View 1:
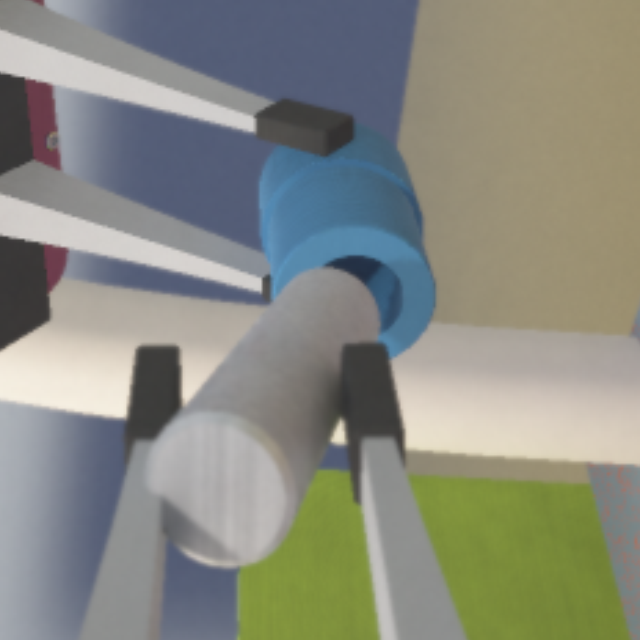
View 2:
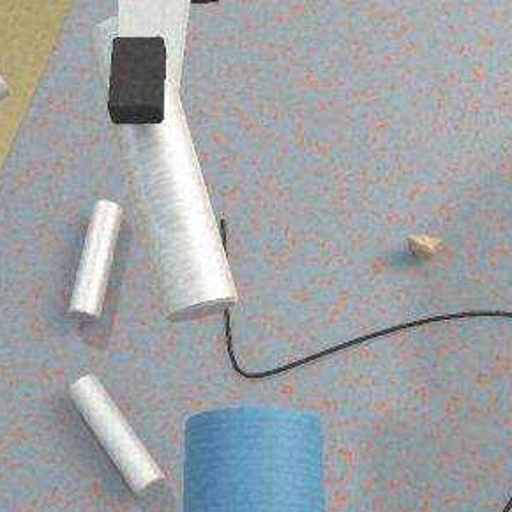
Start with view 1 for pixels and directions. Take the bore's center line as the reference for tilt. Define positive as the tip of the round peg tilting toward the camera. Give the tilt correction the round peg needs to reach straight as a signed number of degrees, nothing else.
18

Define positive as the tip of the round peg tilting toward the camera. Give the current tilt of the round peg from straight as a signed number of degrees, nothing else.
-18

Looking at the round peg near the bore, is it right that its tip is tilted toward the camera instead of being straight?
No

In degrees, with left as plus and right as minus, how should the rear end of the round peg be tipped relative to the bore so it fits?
-12°

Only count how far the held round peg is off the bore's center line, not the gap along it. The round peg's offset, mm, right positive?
-5 mm

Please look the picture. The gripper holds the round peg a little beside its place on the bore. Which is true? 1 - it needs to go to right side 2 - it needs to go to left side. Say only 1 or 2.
1

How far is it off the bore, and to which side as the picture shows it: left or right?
5 mm to the left

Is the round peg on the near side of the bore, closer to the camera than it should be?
Yes
